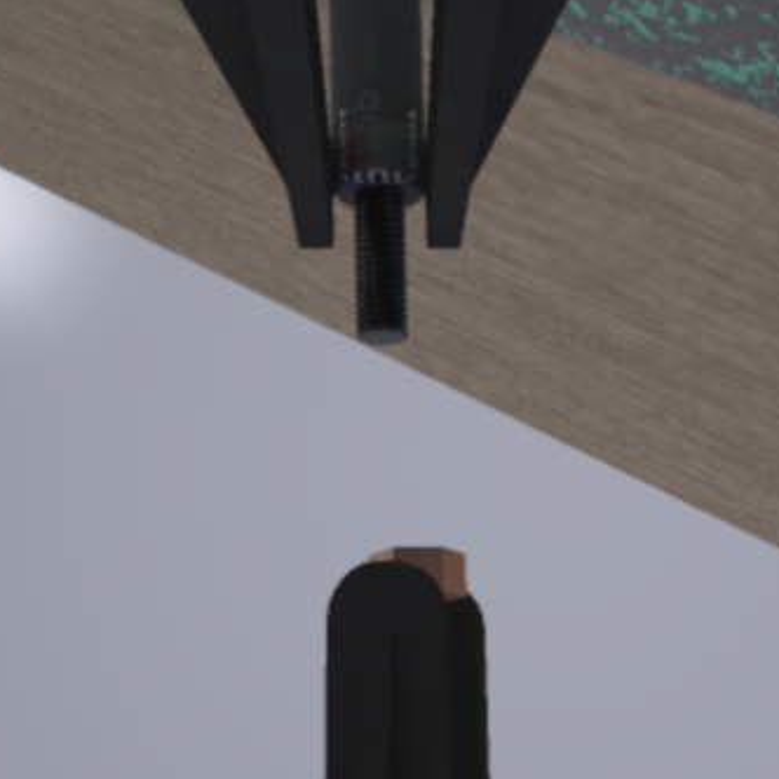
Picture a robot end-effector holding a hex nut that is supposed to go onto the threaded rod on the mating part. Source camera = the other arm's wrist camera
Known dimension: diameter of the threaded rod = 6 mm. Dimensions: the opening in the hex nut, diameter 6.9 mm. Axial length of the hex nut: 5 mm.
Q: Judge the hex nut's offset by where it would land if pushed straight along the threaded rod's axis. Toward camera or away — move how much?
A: 7.3 mm toward the camera.
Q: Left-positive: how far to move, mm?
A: 3.3 mm
